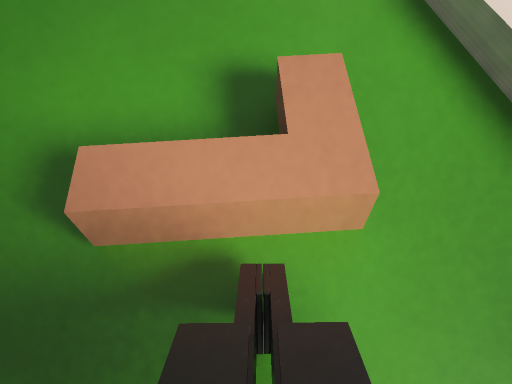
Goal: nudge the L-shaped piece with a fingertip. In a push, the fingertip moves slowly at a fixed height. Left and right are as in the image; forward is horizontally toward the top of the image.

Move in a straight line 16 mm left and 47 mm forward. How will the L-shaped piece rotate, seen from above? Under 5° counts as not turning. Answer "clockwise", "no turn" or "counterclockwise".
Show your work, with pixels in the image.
The push goes from [262, 290] to [215, 161].
In the image, it goes mostly up.
The center of mass is at [253, 165]. Projected to the push's height, it's at [253, 171].
The push's line passes left of the center of mass.
Pushing up, left of the center of mass, turns it clockwise.
Answer: clockwise
